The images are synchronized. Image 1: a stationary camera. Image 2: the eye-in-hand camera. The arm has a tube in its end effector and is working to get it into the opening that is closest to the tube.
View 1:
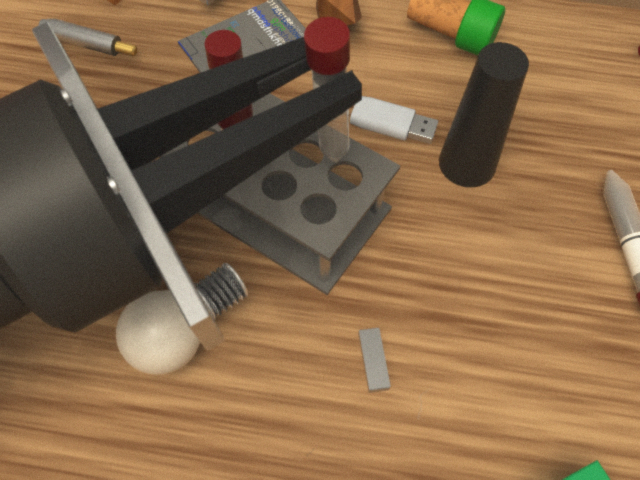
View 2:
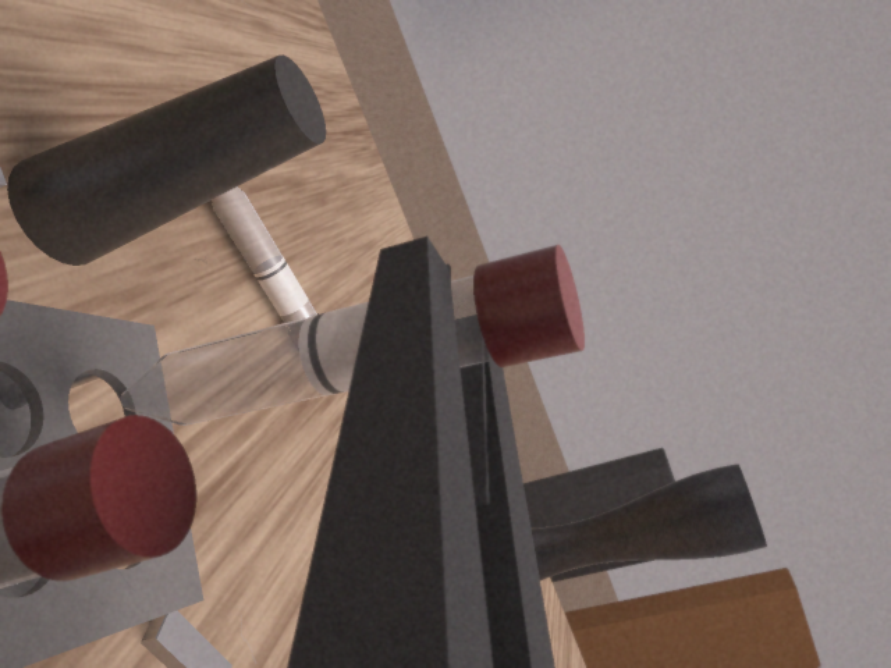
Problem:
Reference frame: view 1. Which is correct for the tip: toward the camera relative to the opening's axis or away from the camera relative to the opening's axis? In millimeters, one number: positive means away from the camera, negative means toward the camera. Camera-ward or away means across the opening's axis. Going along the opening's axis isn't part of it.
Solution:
1.3
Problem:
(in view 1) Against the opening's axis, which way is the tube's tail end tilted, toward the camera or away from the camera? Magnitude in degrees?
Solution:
Toward, 4 degrees
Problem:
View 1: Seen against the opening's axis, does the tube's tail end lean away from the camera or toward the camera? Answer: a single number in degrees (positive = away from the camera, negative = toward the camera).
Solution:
-4
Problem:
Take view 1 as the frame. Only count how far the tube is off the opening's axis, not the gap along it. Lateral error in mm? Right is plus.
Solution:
-4.4 mm
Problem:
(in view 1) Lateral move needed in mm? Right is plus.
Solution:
4.4 mm
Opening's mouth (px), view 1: (345, 175)
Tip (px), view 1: (335, 159)
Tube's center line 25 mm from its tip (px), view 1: (332, 123)
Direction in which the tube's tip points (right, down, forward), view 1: [0.05, 0.42, 0.91]
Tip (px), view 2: (127, 400)
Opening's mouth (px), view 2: (104, 409)
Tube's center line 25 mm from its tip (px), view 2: (260, 369)
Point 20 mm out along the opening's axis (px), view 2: (201, 375)
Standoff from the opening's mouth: 9.0 mm
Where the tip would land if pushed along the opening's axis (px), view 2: (83, 416)
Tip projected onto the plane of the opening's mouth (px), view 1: (334, 172)
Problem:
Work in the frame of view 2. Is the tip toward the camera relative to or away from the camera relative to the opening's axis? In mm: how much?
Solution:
Toward, 4.6 mm
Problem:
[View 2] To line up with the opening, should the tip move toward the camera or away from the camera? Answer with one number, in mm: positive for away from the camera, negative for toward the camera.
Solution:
4.6
